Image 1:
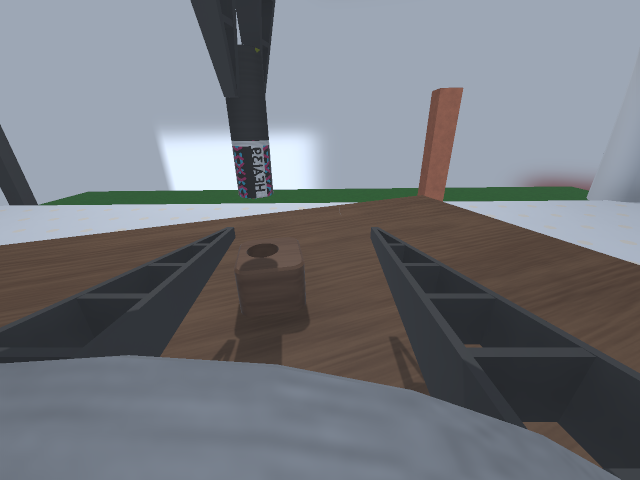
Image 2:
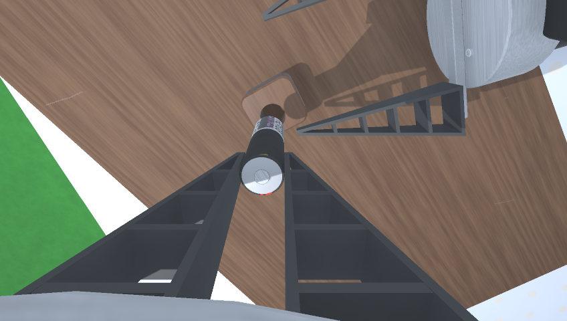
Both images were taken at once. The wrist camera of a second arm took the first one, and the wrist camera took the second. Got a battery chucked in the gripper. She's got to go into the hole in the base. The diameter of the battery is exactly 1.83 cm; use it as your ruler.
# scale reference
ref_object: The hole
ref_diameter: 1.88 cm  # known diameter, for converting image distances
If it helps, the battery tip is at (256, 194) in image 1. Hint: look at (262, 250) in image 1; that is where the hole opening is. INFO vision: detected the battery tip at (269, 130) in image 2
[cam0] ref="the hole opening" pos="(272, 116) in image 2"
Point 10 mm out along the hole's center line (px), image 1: (261, 234)
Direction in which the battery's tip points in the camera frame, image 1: [0.01, 0.92, 0.39]
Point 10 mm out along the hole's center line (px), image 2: (272, 119)
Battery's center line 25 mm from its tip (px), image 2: (267, 143)
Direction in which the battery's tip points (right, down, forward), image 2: [0.00, -0.39, 0.92]
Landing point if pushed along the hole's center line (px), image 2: (271, 117)
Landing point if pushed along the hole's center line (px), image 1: (262, 249)

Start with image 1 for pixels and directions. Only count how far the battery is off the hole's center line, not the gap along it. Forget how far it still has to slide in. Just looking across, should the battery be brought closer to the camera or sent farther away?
closer

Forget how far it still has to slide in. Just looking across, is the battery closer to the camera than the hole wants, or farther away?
farther away

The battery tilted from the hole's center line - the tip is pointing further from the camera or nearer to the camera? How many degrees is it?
0°
